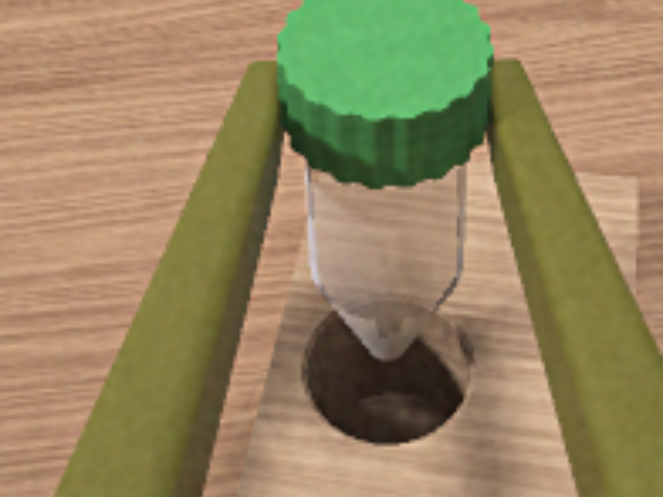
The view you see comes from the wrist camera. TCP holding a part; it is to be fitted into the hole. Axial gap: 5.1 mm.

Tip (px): (387, 345)
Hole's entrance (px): (388, 366)
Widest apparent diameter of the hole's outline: 163 px
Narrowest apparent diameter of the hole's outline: 143 px

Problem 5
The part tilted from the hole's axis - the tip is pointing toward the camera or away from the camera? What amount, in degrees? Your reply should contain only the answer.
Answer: Toward, 2 deg
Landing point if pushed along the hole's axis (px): (388, 362)
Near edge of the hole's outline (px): (391, 441)

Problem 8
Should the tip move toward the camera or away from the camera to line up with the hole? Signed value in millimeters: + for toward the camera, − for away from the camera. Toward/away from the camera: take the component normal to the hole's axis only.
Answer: 1
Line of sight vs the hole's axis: 34 deg
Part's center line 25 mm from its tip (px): (386, 245)
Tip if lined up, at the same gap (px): (387, 348)
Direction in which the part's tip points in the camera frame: [0.01, 0.82, 0.57]

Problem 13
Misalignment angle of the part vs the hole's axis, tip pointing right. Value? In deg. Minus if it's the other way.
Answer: -1

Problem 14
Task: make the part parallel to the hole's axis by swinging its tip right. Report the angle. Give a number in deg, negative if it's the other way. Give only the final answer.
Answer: 1
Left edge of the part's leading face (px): (369, 345)
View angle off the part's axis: 37 deg
